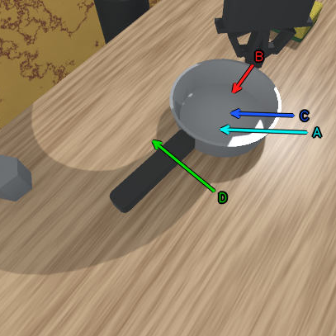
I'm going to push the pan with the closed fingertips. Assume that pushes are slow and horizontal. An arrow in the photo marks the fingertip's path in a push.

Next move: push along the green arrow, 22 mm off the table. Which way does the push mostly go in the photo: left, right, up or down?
left

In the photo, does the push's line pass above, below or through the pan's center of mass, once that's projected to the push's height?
Below it

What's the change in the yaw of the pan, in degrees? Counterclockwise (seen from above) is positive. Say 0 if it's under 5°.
-27
